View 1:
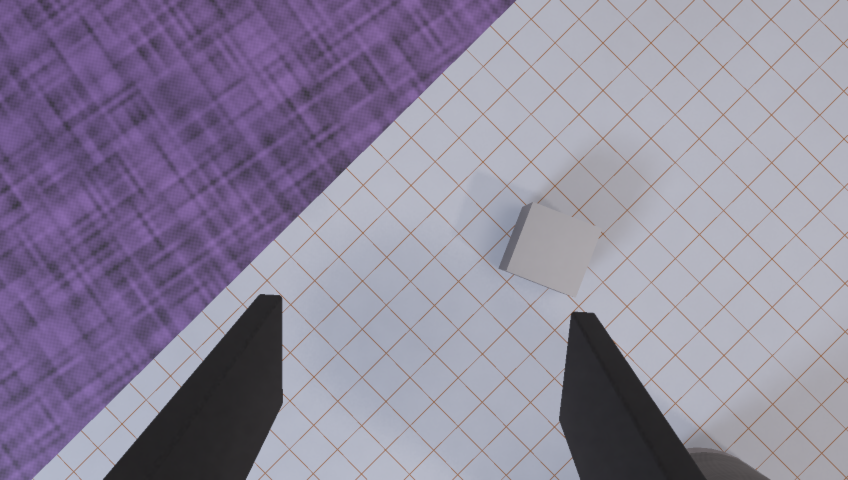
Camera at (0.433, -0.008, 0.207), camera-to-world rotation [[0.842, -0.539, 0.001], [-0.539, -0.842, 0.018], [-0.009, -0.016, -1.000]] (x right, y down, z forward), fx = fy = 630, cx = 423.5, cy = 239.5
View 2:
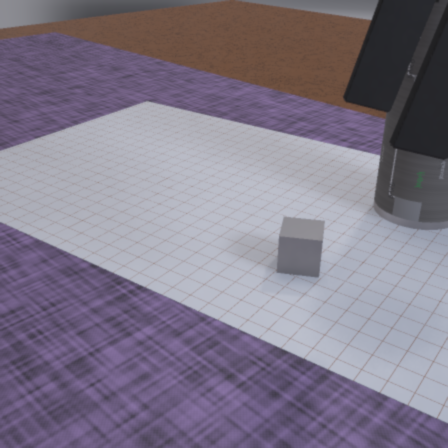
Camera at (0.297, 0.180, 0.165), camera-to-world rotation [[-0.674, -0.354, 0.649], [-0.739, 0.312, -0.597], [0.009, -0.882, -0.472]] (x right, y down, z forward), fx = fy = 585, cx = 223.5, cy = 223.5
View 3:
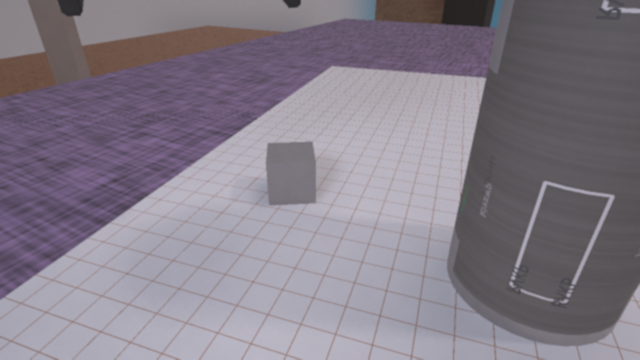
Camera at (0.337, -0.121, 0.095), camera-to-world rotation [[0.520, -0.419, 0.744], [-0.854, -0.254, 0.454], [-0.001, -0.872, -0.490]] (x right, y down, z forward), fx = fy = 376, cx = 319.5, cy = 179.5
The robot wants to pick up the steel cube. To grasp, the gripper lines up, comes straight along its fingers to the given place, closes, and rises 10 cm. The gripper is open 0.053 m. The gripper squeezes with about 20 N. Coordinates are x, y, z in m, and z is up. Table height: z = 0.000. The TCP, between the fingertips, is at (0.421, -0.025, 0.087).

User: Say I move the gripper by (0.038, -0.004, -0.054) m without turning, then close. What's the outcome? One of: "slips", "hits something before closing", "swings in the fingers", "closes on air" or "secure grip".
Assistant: closes on air

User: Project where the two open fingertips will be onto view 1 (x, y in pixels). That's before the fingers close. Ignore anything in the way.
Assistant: (454, 257) and (647, 268)

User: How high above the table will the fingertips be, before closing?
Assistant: 0.033 m

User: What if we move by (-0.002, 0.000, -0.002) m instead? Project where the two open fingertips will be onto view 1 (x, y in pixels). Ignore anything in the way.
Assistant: (277, 353) and (553, 369)

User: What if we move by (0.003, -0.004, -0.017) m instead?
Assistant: (321, 343) and (566, 357)

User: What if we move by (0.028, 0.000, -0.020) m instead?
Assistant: (411, 267) and (651, 280)

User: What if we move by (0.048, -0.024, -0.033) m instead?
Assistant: (536, 303) and (757, 315)
